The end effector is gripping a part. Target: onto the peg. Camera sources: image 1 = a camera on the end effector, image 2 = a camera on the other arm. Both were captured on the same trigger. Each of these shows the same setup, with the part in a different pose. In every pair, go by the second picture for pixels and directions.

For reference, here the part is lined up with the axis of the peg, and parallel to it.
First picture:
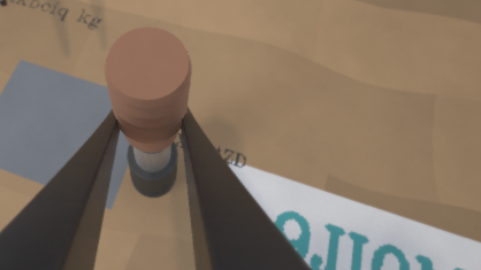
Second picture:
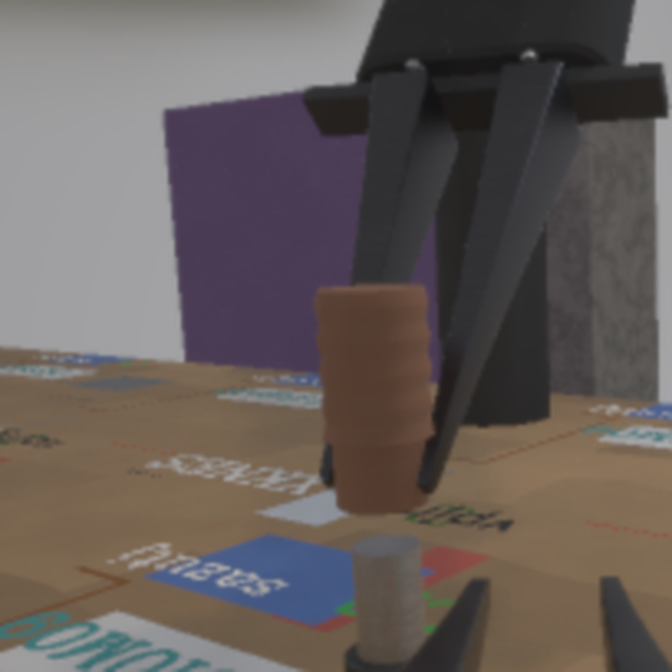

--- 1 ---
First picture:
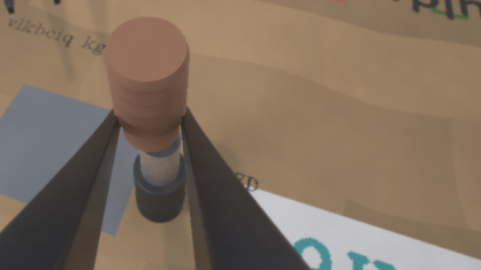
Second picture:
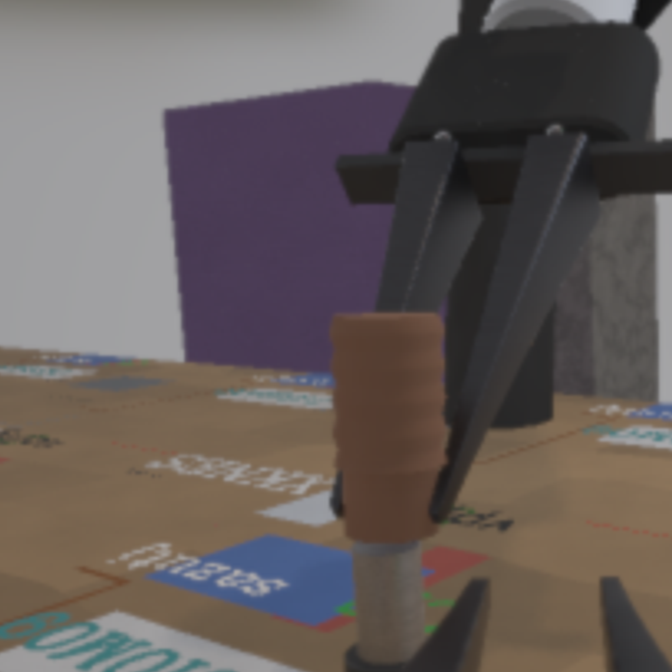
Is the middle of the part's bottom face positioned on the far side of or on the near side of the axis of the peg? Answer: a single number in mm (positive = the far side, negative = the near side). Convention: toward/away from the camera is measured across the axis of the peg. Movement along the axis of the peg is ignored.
-4.0

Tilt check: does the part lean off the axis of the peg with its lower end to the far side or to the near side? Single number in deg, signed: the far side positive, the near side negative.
-3
